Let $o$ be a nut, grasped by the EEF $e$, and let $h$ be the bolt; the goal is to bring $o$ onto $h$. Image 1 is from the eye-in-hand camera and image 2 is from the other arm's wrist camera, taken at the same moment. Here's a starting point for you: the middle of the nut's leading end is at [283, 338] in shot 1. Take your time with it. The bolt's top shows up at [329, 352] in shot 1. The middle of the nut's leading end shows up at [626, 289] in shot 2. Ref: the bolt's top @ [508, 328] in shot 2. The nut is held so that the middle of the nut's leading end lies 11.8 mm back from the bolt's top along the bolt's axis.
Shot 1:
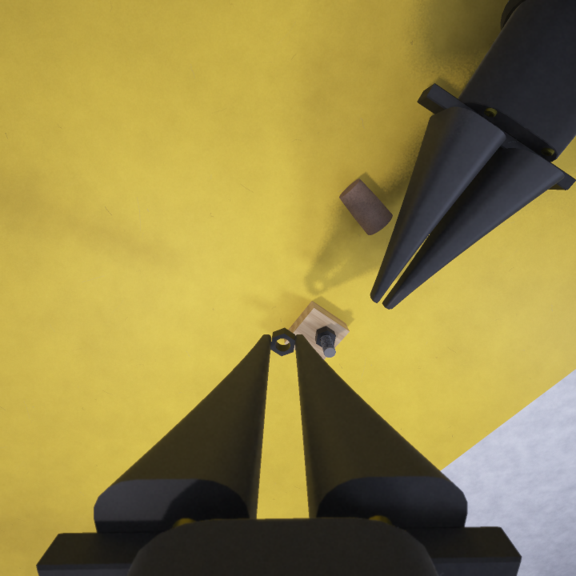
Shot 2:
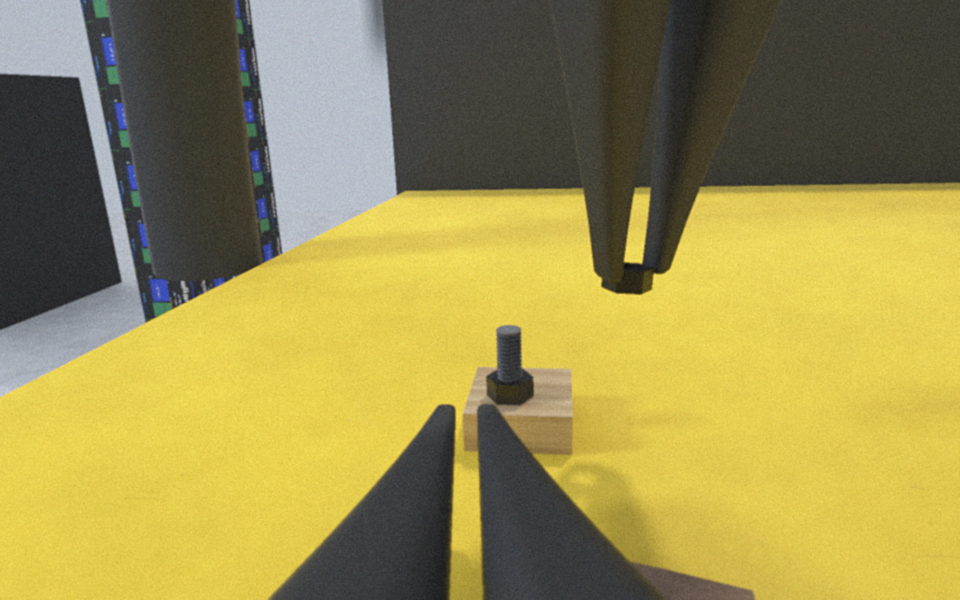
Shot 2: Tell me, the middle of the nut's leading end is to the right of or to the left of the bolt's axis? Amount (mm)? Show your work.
Leading end at [626, 289], bolt at [508, 328]
Gap along the axis ≈ 11.8 mm
Pushed straight on, it lands at [625, 326]
Its miss has a component of 116.4 px to the right
Scale that way ≈ 3.36 px/mm
Offset = 116.4 / 3.36 = 34.6 mm
Final answer: 34.6 mm right
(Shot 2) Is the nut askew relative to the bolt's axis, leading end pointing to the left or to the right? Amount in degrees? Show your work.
Leading end at [626, 289]
10 mm back along its center line: [629, 255]
If it were straight, that would be at [627, 256]
The difference has a component of 1.8 px to the right
At about 3.54 px/mm, that's 1.8 / 3.54 = 0.5 mm
Its rear end leans asin(0.5 / 10) = 3° that way, so its leading end points to the left
Final answer: 3° left
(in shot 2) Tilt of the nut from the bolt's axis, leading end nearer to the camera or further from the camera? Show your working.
Leading end at [626, 289]
10 mm back along its center line: [629, 255]
If it were straight, that would be at [627, 256]
The difference has a component of 0.4 px further from the camera
At about 0.86 px/mm, that's 0.4 / 0.86 = 0.5 mm
Its rear end leans asin(0.5 / 10) = 3° that way, so its leading end points nearer to the camera
Final answer: Nearer
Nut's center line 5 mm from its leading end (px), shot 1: [282, 343]
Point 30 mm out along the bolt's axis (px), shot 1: [339, 385]
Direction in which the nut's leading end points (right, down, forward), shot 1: [0.04, -0.36, 0.93]
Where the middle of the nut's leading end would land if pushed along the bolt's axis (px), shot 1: [283, 328]
